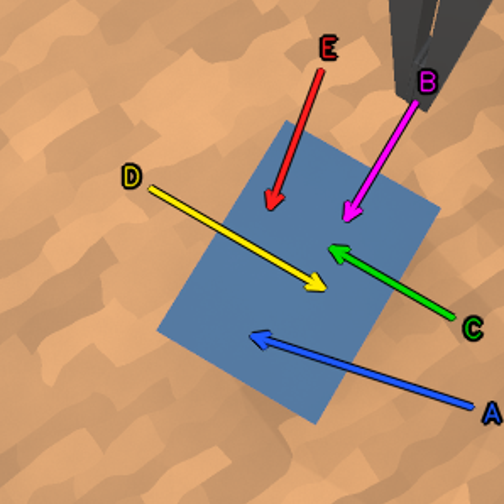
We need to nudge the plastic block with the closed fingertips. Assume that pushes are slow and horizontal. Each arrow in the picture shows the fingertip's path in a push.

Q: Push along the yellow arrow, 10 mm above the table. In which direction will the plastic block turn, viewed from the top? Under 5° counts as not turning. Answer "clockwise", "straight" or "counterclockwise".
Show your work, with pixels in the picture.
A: The push goes from (151, 188) to (322, 288).
In the picture, it goes mostly right.
The center of mass is at (307, 277). Projected to the push's height, it's at (310, 281).
The push's line passes through the center of mass.
Pushing right, through the center of mass, slides it with almost no turn.
Answer: straight
